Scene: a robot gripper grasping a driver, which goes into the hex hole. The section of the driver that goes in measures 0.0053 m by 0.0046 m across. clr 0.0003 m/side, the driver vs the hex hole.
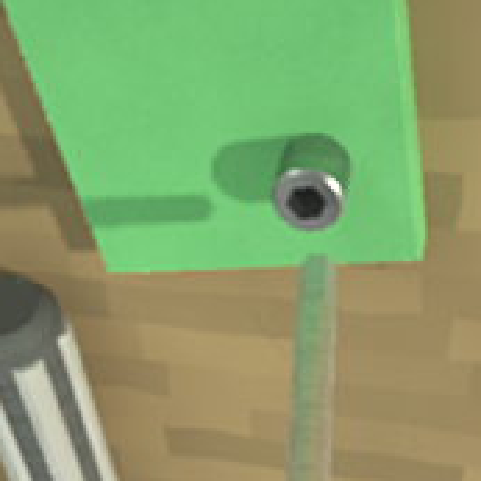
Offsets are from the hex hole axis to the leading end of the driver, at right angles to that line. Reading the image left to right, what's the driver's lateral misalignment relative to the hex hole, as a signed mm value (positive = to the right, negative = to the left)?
+3.7 mm

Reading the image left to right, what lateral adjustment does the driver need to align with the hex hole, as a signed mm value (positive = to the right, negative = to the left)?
-3.7 mm

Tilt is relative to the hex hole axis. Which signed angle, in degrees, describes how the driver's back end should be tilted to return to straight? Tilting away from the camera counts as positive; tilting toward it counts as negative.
+7°

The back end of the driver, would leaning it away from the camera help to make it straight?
Yes

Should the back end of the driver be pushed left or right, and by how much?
Left, 7°

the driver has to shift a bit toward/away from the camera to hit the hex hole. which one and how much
toward, 3.8 mm
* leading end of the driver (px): x=317, y=267
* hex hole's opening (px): x=306, y=203
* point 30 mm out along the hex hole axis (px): x=264, y=368
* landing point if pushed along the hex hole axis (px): x=326, y=231
